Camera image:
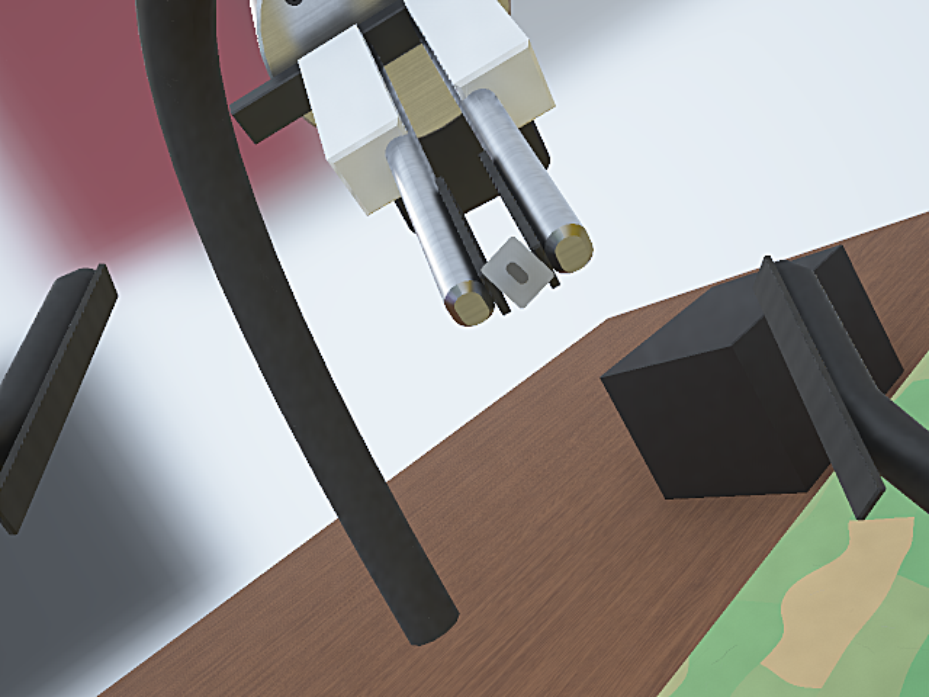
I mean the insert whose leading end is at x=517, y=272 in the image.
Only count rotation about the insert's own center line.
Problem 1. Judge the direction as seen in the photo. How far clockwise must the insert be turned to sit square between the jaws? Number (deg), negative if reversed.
18
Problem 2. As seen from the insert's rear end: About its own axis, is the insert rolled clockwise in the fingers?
yes
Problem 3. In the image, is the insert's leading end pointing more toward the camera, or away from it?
toward
